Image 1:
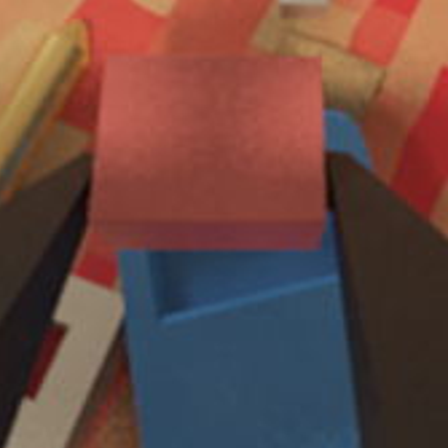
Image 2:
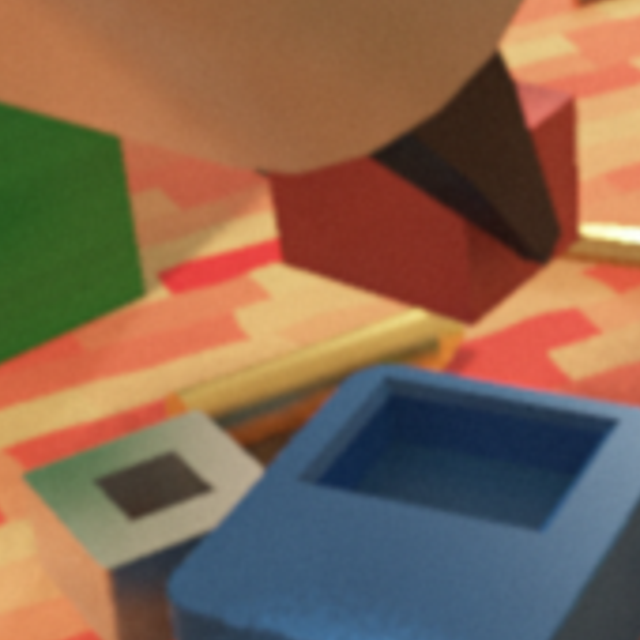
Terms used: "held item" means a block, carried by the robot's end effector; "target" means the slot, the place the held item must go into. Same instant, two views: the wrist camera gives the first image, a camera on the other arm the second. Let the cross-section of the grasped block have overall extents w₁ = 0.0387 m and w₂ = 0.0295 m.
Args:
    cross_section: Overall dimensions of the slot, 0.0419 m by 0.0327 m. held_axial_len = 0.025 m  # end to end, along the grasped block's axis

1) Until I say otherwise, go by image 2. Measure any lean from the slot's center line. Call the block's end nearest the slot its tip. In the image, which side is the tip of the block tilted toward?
Right

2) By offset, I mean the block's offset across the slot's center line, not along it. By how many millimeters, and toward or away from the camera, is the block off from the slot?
1.8 mm away from the camera.

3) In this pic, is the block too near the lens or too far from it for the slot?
Too far

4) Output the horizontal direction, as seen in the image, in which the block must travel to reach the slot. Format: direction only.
right

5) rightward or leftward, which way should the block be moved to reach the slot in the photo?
rightward

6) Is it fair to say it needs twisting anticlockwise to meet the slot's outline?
Yes

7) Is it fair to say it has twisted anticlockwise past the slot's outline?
No
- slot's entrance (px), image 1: (241, 221)
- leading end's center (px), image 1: (217, 173)
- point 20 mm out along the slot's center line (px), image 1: (239, 195)
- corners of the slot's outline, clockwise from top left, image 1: (143, 176), (309, 139), (345, 269), (165, 314)
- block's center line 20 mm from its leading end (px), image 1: (212, 142)
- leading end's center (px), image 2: (430, 253)
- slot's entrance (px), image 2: (460, 449)
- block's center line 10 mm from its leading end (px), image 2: (424, 196)
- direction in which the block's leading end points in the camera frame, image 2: [0.10, 0.70, 0.70]
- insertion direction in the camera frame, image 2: [0.07, 0.74, 0.67]
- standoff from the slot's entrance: 3.63 cm
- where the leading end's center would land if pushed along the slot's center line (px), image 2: (440, 445)
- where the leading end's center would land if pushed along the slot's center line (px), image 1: (225, 224)

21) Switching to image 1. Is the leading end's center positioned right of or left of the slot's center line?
left

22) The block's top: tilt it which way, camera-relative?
Away from the camera.

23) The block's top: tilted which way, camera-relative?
Toward the camera.
